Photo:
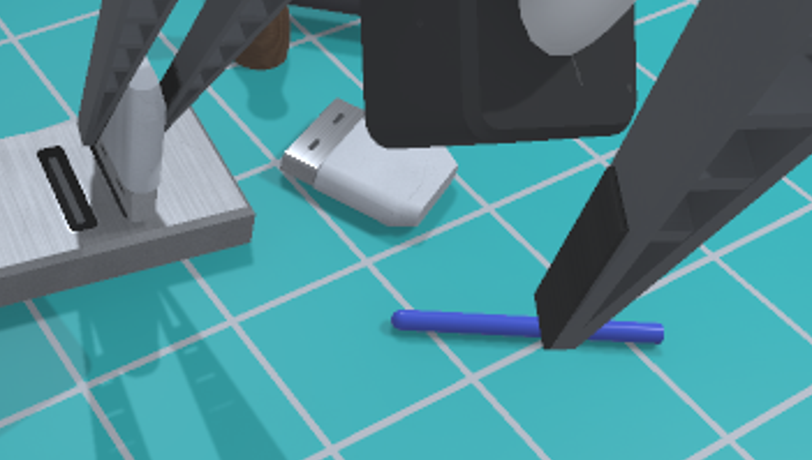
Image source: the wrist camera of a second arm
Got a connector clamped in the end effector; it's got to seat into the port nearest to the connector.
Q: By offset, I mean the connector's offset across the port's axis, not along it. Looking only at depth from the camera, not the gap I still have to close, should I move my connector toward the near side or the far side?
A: Toward the far side.

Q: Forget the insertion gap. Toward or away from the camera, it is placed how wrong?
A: Too much toward the camera

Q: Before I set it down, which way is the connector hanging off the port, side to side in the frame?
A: Right

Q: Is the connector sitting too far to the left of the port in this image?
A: No

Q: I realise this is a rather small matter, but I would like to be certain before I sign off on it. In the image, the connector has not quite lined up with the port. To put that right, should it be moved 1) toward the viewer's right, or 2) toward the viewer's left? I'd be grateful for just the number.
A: 2
